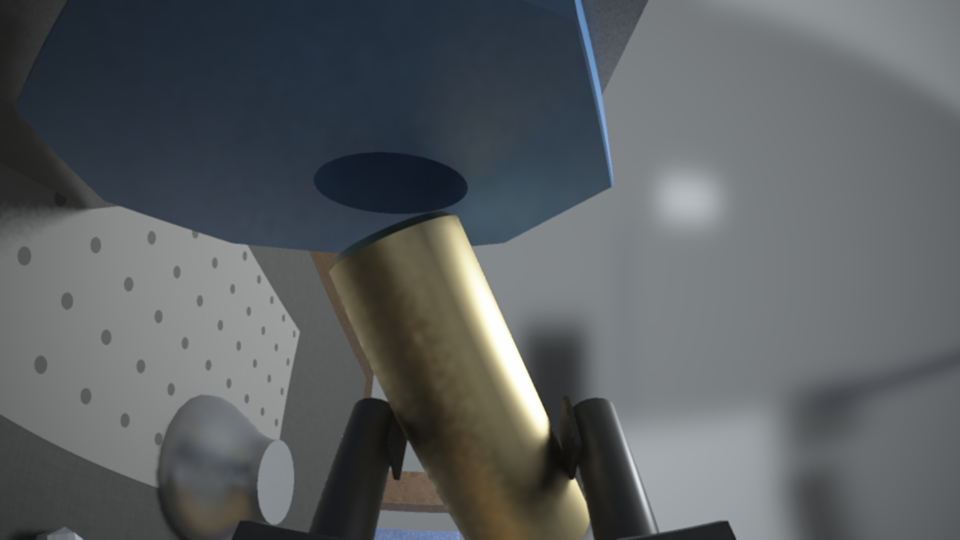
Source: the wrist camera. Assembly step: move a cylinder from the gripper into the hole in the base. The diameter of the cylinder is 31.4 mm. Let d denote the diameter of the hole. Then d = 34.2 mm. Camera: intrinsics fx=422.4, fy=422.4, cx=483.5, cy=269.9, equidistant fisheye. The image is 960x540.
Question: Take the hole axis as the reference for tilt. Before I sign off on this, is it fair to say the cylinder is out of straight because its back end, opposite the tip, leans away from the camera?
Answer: Yes
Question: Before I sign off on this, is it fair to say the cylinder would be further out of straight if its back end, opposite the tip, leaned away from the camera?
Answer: Yes
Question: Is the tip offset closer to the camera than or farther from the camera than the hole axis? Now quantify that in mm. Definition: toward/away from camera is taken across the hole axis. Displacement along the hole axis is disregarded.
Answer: 5 mm farther
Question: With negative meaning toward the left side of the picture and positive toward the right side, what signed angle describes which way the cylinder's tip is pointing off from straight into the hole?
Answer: -26.2°
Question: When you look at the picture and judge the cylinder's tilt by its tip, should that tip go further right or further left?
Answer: The tip should go further right.
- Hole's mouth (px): (390, 188)
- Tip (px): (390, 237)
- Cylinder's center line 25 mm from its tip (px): (435, 339)
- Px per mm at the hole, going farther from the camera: 1.7
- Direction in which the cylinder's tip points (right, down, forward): [-0.41, -0.91, 0.00]
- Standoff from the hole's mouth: 10 mm
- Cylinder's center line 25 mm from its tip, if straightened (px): (386, 350)
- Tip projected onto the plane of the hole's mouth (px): (393, 197)
